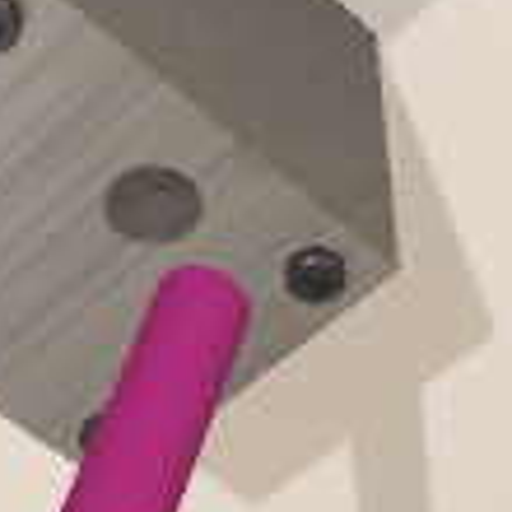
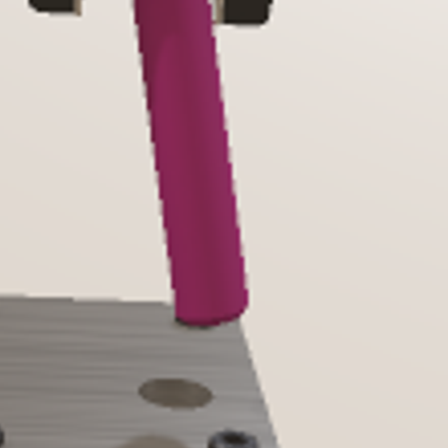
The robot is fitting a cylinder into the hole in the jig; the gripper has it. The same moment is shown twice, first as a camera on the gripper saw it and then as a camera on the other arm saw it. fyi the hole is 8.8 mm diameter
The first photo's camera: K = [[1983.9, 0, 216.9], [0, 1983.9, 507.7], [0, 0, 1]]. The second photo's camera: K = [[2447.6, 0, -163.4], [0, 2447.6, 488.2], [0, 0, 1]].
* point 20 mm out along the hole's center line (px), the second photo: [193, 234]
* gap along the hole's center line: 1.1 cm
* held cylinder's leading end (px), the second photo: [213, 319]
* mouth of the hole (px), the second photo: [175, 393]
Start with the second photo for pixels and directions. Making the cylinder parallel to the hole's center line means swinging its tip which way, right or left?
left
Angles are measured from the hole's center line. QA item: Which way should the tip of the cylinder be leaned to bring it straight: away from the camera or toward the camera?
The tip should be leaned 7.4° away from the camera.
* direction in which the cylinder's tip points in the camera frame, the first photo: [0.26, -0.72, 0.64]
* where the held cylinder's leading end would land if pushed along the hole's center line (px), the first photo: [208, 213]
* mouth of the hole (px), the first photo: [153, 206]
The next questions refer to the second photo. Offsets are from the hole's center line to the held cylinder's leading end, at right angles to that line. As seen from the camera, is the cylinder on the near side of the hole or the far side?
near
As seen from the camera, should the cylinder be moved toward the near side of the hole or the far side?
far
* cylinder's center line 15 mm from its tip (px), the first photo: [158, 415]
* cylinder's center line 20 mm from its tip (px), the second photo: [190, 147]
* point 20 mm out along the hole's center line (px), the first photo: [147, 354]
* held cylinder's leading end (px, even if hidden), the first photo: [207, 294]
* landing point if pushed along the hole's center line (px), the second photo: [203, 409]
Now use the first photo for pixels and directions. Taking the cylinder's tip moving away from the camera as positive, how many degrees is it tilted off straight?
-3.1°
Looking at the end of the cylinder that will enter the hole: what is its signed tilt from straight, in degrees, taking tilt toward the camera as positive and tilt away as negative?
3.1°
